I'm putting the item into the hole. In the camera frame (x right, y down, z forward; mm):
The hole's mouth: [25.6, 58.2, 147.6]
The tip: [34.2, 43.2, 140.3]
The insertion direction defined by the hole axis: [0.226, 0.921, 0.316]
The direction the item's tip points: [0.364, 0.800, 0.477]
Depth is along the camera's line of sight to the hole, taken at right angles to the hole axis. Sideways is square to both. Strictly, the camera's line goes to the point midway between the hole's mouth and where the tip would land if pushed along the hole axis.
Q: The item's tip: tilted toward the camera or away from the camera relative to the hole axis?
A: away
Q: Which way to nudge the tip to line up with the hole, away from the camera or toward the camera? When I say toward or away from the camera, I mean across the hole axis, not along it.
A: away
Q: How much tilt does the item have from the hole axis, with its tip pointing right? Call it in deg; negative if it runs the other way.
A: 8
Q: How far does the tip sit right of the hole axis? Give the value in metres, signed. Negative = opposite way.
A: 0.0123
